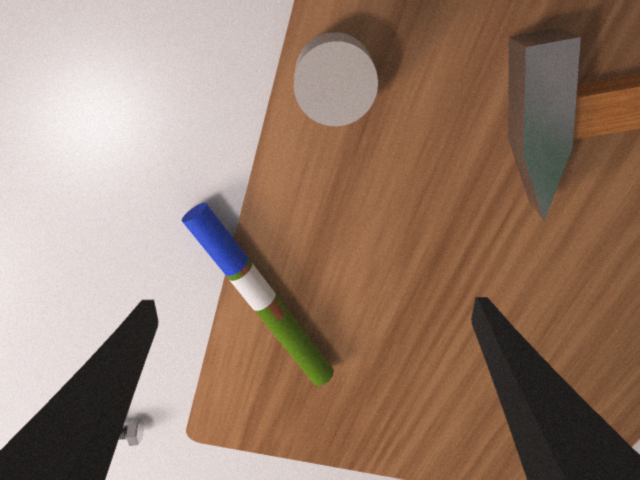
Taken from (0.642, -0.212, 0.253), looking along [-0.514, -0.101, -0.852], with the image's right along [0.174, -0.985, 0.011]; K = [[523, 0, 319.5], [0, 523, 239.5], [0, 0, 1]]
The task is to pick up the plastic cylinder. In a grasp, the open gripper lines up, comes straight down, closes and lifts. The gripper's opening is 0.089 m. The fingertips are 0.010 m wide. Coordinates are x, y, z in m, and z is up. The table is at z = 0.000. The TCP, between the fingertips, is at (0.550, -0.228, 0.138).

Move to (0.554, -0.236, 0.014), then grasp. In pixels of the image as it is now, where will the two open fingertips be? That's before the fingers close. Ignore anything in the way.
(238, 141) and (423, 140)

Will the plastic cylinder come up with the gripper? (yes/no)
no
